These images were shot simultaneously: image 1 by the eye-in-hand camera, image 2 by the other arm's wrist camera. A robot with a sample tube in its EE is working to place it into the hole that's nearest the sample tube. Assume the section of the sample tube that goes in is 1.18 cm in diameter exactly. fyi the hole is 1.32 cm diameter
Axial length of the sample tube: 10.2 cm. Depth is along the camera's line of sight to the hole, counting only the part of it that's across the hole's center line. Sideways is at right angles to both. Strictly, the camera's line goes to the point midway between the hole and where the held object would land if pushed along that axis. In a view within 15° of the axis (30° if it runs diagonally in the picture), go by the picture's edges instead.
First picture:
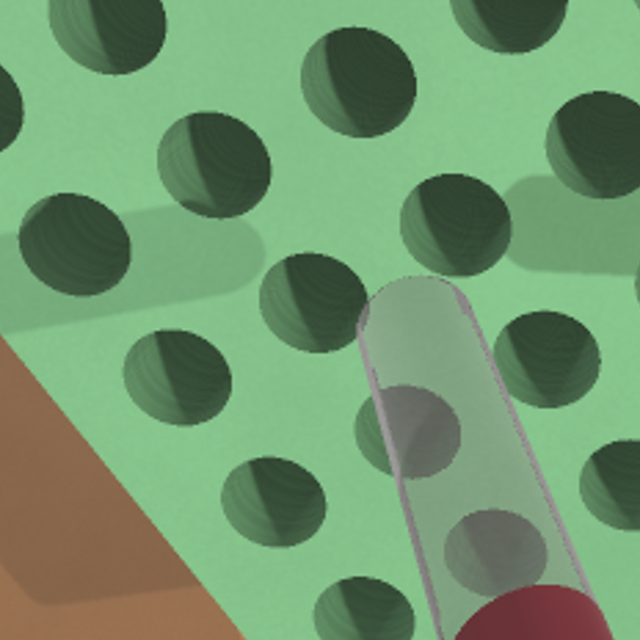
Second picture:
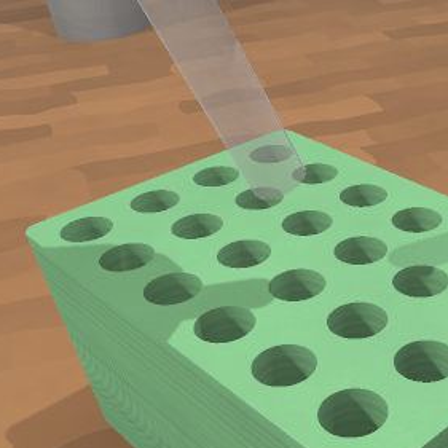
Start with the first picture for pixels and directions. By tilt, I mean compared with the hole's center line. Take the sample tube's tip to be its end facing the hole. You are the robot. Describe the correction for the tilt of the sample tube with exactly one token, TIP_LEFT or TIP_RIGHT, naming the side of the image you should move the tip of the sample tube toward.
TIP_RIGHT
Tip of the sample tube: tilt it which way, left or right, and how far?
20° to the right
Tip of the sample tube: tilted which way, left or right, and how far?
20° to the left
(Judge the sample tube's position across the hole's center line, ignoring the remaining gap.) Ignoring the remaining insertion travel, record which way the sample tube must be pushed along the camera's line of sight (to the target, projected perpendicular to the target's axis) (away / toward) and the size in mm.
Toward, 0.6 mm
